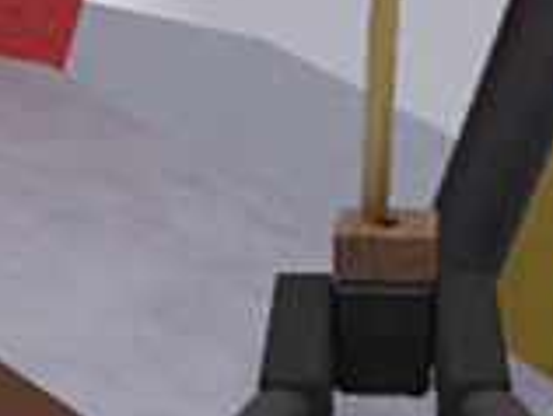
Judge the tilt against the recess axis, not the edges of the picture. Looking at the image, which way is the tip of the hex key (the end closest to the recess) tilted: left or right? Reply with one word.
left

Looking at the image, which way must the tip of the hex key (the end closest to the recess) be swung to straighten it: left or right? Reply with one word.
right

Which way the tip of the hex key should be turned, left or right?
It should be turned to the right.

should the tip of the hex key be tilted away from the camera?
no

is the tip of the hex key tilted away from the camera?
yes

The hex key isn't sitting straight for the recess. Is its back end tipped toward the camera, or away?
Toward

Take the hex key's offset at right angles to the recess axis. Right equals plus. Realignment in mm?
1.8 mm

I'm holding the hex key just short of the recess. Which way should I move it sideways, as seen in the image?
Right.
